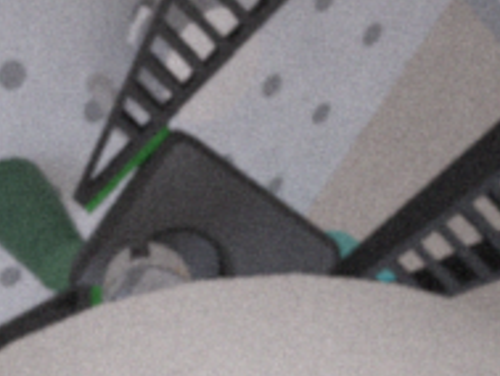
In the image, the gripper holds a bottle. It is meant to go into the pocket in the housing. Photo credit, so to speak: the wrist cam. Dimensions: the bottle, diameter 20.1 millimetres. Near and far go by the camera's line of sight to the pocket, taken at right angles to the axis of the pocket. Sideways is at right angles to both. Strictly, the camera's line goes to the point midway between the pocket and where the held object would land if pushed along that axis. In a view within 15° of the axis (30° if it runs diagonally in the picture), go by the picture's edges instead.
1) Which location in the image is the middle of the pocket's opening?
(179, 281)

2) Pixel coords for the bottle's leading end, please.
(146, 281)

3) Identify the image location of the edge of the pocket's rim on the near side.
(164, 237)

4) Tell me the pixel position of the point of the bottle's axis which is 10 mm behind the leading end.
(147, 292)

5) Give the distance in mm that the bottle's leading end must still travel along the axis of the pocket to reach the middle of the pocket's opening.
0.6 mm

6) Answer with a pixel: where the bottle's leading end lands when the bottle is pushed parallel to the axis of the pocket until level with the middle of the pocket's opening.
(146, 280)

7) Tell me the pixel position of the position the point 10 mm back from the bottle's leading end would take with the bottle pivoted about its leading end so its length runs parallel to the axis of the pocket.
(149, 292)

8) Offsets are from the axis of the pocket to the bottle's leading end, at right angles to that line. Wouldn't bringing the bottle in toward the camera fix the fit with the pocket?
No

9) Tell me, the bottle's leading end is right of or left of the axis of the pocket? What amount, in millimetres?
7.5 mm left

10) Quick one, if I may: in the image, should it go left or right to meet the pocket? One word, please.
right
